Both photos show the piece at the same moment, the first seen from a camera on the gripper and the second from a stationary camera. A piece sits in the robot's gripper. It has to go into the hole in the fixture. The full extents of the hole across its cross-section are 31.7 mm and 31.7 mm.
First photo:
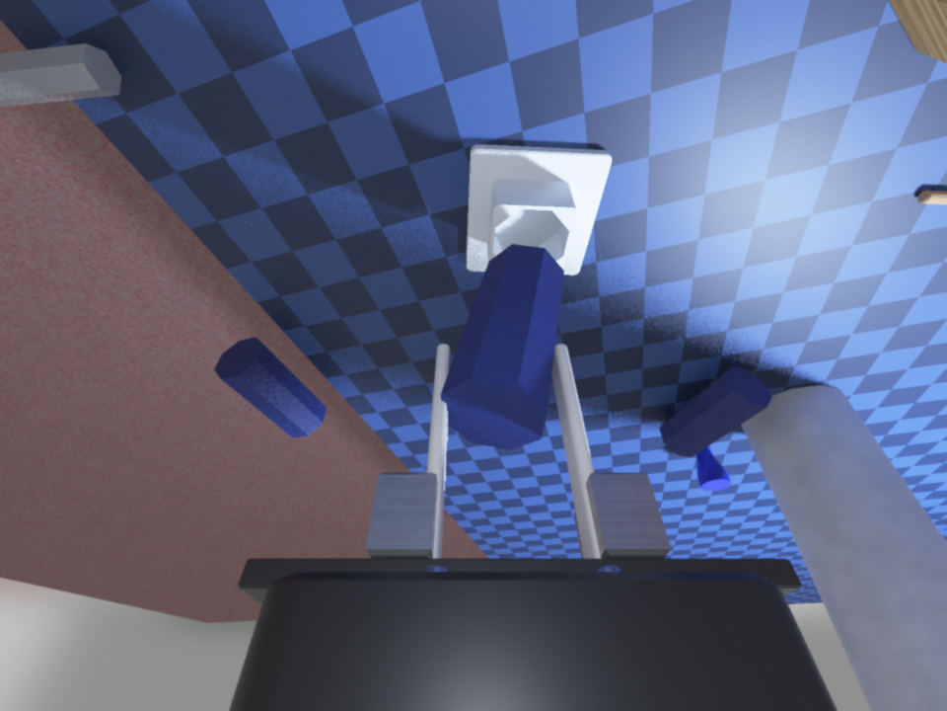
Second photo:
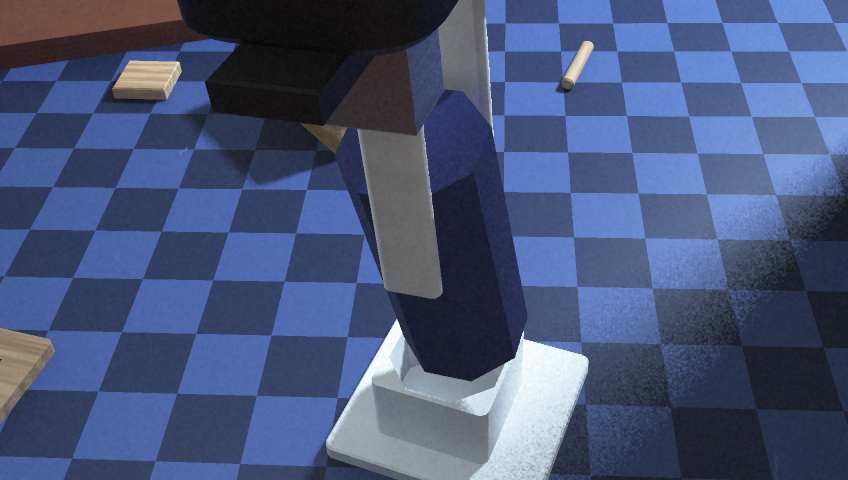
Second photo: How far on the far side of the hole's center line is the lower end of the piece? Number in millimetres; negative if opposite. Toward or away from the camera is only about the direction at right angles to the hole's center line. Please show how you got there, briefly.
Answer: The second photo: tip at (465,326), hole at (449,355)
The first photo: tip at (524,279), hole at (530,242)
Let g be the gap along the axis, d the offset away from the second photo's camera, and s the offset to the right in the second photo
s ≈ 4.7 mm
In the second photo it looks 7.4 mm out along the axis: 0.66 g + 0.75 d - 0.01 s = 7.4
In the first photo it looks -4.5 mm across the axis (right is positive): 0.99 d + 0.11 s = -4.5
Solving: g = 17.0 mm, d = -5.1 mm
Answer: -5.1
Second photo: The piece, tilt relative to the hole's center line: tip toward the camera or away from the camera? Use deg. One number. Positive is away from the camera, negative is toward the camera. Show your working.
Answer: If it were straight, the piece would be seen about 43° from end-on
It's seen about 33° from end-on
Its back end leans 43 - 33 = 10° toward the camera, so its tip points away from the camera
Answer: +10
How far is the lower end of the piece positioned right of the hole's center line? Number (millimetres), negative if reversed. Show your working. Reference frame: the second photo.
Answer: Tip at (465,326), hole at (449,355)
Gap along the axis ≈ 17.1 mm
Pushed straight in, it lands at (466,368)
Its miss has a component of 16.5 px right
Scale that way ≈ 3.55 px/mm
Offset = 16.5 / 3.55 = 4.6 mm
Answer: +4.6
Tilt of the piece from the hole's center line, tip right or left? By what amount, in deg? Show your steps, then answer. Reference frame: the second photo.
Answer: Tip at (465,326)
30 mm back along its center line: (446,261)
If it were straight, that would be at (463,244)
The difference has a component of 17.7 px left
At about 4.06 px/mm, that's 17.7 / 4.06 = 4.4 mm
Its back end leans asin(4.4 / 30) = 8° that way, so its tip points right
Answer: right, 8 degrees
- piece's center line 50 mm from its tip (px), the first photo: (504,362)
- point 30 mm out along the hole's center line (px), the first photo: (536,287)
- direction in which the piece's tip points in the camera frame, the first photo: [0.22, -0.69, 0.69]
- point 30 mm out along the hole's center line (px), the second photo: (446,279)
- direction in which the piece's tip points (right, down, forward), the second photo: [0.18, 0.60, 0.78]
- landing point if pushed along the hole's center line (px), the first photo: (521,254)
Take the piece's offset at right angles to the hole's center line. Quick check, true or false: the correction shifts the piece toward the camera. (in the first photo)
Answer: True
